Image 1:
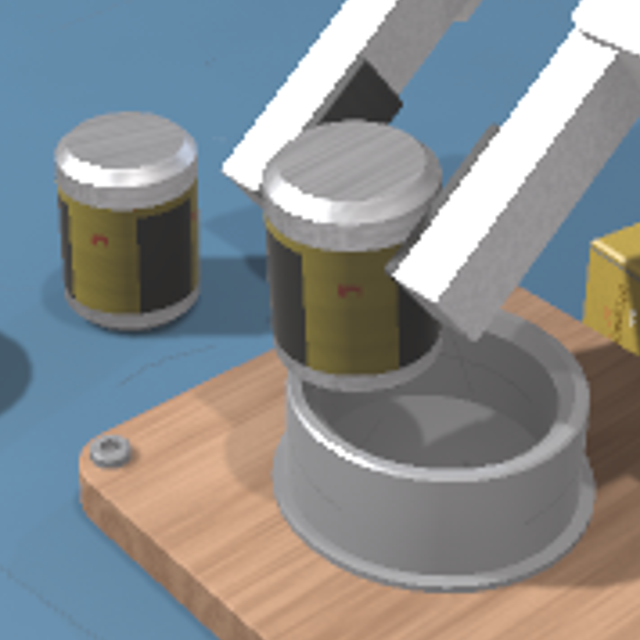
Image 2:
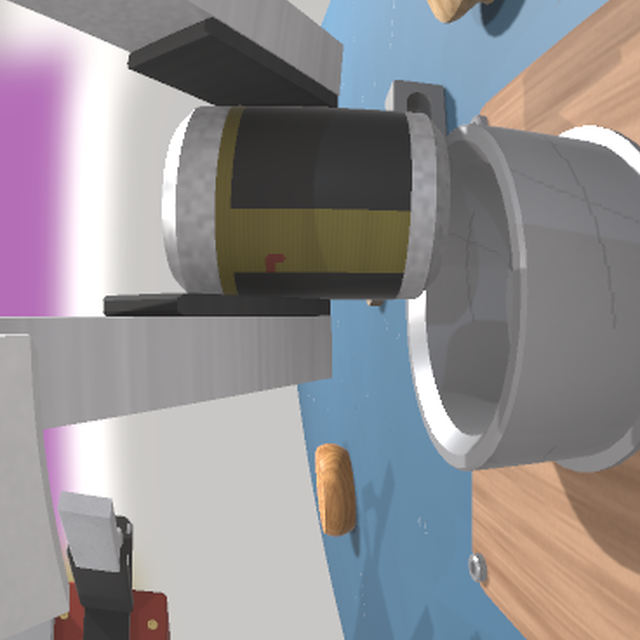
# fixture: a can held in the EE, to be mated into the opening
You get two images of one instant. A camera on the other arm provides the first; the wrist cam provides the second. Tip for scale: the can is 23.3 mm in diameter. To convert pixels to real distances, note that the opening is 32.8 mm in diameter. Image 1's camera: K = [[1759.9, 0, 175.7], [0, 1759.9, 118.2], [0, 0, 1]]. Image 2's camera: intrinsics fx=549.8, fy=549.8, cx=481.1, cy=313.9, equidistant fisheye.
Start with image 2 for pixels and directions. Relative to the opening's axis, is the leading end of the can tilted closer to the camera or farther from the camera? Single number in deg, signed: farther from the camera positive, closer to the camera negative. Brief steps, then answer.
If it were straight, the can would be seen about 74° from end-on
It's seen about 78° from end-on
Its back end leans 78 - 74 = 4° farther from the camera, so its leading end points closer to the camera
=> -4
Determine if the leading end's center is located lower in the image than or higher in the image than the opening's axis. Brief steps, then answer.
Leading end at (431, 206), opening at (446, 297)
Gap along the axis ≈ 0.8 mm
Pushed straight in, it lands at (437, 207)
Its miss has a component of 89.5 px up in the image
Scale that way ≈ 8.2 px/mm
Offset = 89.5 / 8.2 = 10.9 mm
=> Higher
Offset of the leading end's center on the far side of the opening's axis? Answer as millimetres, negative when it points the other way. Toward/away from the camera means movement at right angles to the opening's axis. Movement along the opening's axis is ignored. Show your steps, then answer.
Image 2: leading end at (431, 206), opening at (446, 297)
Image 1: leading end at (357, 348), opening at (436, 380)
Let g be the gap along the axis, d the offset away from image 2's camera, and s the offset downward in image 2
s ≈ -10.9 mm
In image 2 it looks 2.1 mm out along the axis: 0.95 g + 0.31 d + 0.03 s = 2.1
In image 1 it looks -11.1 mm across the axis (right is positive): -0.77 d + 0.64 s = -11.1
Solving: g = 0.8 mm, d = 5.4 mm
=> 5.4
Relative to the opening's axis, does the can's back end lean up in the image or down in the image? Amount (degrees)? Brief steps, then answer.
Leading end at (431, 206)
30 mm back along its center line: (191, 203)
If it were straight, that would be at (188, 198)
The difference has a component of 3.4 px down in the image
At about 8.38 px/mm, that's 3.4 / 8.38 = 0.4 mm
Its back end leans asin(0.4 / 30) = 1° that way, so its leading end points up in the image
=> 1 deg down
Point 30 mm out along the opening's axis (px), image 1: (446, 190)
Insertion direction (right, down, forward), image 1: [0.03, 0.88, 0.48]
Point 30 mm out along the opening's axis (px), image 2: (185, 295)
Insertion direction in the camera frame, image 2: [0.93, 0.00, 0.37]
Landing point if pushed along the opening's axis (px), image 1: (357, 352)
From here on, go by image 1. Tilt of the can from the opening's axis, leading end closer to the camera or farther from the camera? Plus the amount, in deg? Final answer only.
3 deg farther
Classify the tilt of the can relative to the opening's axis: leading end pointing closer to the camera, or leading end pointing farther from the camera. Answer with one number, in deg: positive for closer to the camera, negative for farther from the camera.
-3
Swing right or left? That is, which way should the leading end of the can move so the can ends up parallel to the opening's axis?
Left
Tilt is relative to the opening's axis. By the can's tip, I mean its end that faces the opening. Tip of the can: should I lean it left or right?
Left.
